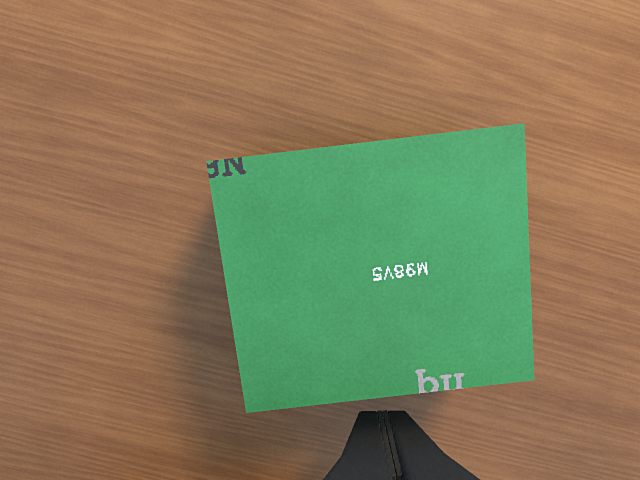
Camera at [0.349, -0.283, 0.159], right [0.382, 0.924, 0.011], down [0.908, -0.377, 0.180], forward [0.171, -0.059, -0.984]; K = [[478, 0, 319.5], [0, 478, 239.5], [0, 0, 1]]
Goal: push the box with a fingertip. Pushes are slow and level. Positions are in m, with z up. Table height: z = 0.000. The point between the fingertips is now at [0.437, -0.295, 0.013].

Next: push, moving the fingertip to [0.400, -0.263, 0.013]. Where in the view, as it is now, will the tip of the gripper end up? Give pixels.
[433, 281]

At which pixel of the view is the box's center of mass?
[368, 257]

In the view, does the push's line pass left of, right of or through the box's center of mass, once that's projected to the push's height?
Right of it

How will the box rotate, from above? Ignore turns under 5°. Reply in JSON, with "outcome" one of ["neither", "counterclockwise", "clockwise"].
{"outcome": "counterclockwise"}
